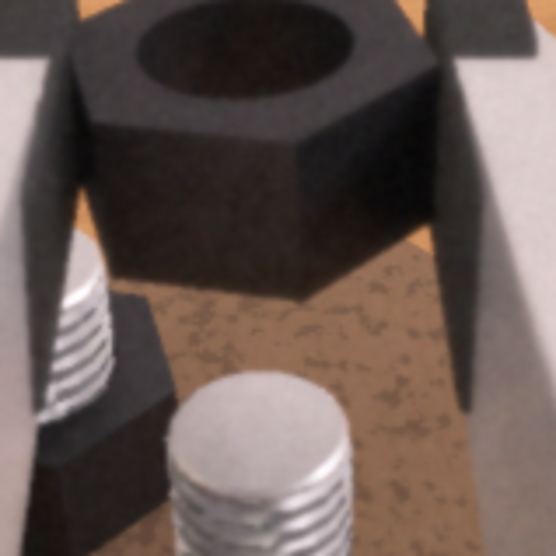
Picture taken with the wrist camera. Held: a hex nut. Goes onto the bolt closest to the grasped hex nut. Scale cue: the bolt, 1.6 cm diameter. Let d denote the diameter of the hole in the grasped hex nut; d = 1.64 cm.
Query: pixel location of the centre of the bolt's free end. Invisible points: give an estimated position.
[258, 428]
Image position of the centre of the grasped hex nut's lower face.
[255, 199]
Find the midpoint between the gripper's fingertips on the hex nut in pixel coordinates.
[251, 76]
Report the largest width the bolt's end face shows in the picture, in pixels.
170 px
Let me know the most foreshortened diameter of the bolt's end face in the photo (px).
117 px
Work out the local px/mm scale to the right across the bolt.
11.8
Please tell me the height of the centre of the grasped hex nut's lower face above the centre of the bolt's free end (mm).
25 mm
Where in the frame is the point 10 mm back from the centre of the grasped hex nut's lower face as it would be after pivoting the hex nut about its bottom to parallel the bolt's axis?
[250, 91]
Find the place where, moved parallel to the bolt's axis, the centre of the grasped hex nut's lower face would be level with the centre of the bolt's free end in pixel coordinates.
[266, 434]
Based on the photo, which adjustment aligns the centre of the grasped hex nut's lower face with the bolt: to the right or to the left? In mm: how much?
left, 1 mm
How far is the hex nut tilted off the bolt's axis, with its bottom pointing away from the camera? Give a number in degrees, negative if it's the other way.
-4
